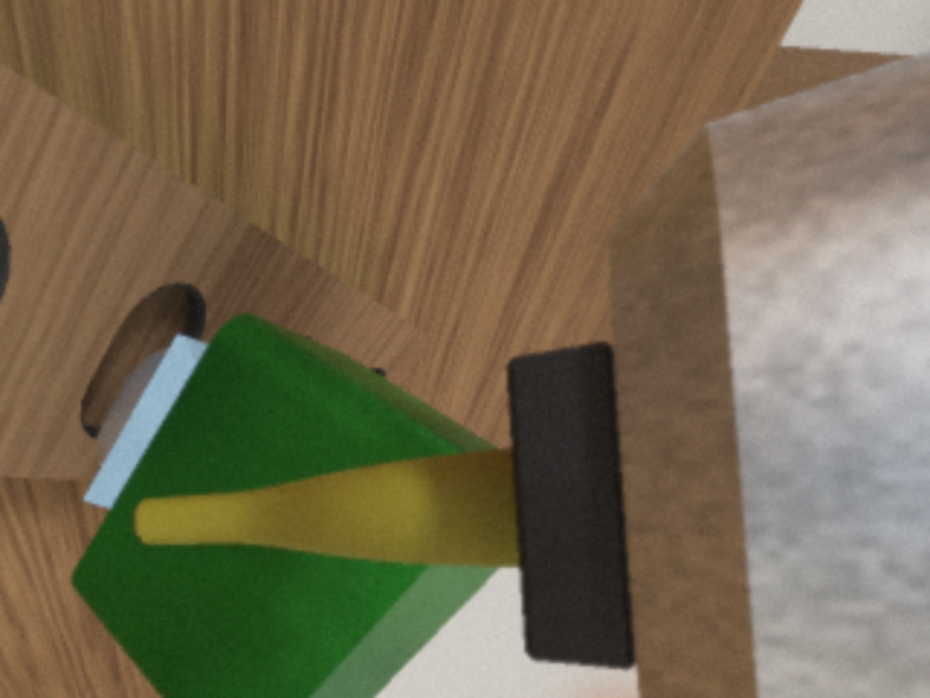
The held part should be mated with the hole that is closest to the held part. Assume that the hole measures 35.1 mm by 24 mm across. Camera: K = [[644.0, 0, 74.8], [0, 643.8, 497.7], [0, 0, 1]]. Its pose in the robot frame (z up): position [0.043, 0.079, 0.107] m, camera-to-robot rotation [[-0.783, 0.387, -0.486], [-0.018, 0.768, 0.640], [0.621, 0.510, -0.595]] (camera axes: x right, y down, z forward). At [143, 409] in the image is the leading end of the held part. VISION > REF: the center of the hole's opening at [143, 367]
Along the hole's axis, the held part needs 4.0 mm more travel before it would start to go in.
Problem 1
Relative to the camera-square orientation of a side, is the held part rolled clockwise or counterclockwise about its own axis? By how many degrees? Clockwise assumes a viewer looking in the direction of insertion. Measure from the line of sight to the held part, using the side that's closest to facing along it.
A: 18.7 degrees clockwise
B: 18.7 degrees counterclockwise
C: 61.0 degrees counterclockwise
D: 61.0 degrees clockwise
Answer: B

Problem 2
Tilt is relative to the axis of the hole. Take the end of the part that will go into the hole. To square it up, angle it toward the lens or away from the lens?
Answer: Toward the lens

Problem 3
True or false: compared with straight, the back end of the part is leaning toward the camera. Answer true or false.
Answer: true

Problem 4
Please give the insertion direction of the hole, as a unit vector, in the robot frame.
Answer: [-0.06, -0.12, -0.99]

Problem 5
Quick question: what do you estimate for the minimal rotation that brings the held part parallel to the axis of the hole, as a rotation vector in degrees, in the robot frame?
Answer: [-1, -1, 0]

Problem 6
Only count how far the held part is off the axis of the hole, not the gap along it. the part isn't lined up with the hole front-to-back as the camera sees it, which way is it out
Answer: back, away from the camera

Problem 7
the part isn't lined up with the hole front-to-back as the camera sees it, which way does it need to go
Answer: forward, toward the camera

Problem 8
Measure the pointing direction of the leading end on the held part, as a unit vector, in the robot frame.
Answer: [-0.08, -0.10, -0.99]

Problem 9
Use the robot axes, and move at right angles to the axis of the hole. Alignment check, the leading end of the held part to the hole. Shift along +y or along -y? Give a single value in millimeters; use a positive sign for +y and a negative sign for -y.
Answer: -8

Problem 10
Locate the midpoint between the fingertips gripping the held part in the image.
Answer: [225, 518]

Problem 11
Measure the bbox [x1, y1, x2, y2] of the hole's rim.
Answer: [85, 287, 202, 436]

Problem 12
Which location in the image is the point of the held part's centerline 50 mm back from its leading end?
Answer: [326, 569]

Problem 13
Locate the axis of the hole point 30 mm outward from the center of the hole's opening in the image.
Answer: [246, 451]

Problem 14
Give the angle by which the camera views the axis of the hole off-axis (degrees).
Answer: 53.6 degrees

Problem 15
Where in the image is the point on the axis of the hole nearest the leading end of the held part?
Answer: [156, 377]

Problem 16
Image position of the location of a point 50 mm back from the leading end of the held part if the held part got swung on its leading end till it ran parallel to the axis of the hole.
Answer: [328, 570]

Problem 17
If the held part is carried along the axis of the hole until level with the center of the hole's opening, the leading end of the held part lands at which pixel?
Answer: [131, 399]
